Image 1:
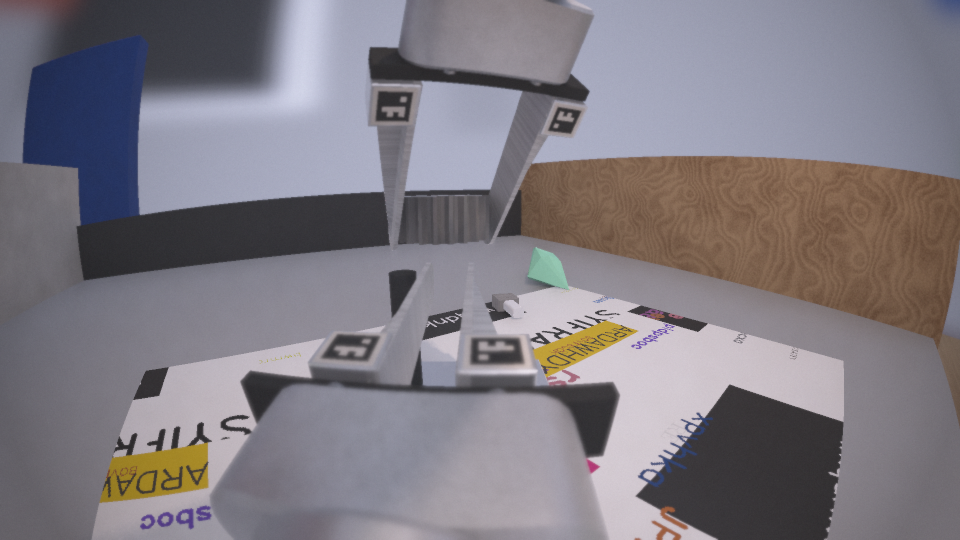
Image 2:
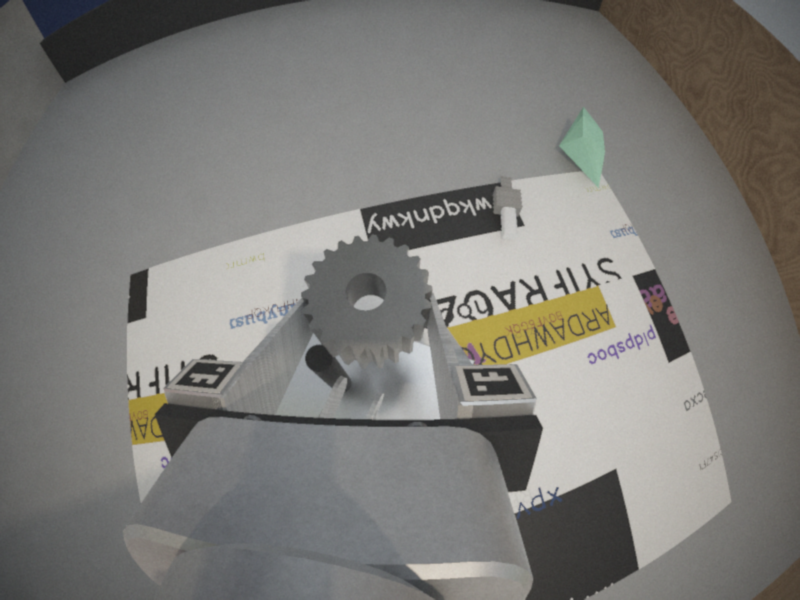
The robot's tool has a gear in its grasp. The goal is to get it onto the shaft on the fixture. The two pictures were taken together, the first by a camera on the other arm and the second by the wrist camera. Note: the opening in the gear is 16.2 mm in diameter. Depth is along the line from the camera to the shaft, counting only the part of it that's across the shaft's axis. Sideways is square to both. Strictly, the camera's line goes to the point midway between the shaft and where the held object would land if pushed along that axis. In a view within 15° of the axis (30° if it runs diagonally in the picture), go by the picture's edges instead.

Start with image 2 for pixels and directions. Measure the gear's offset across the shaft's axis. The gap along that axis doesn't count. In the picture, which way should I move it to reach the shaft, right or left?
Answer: left

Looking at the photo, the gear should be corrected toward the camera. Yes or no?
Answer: Yes

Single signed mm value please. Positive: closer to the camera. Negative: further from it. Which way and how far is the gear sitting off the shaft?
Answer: -4
